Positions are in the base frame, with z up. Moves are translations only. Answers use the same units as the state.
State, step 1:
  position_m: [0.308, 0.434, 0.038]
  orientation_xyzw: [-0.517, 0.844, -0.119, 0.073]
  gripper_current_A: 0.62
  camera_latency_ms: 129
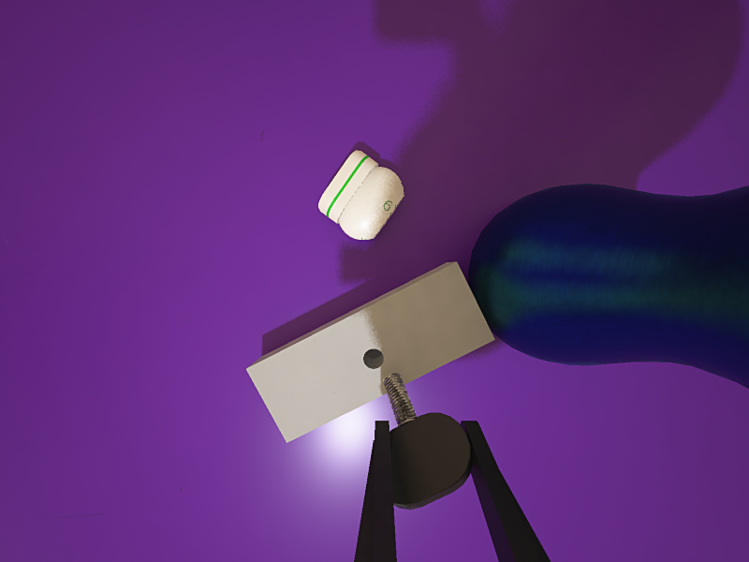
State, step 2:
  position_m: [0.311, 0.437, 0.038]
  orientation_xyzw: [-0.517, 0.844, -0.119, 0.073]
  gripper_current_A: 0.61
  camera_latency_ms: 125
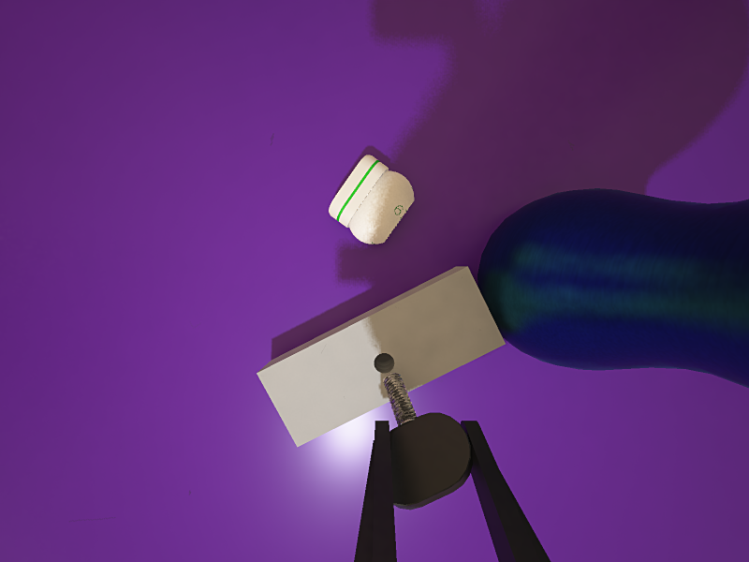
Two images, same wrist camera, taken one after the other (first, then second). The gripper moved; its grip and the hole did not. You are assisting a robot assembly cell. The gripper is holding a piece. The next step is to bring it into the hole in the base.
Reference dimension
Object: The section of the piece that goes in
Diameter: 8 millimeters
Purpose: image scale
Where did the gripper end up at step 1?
[0.308, 0.434, 0.038]

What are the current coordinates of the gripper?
[0.311, 0.437, 0.038]
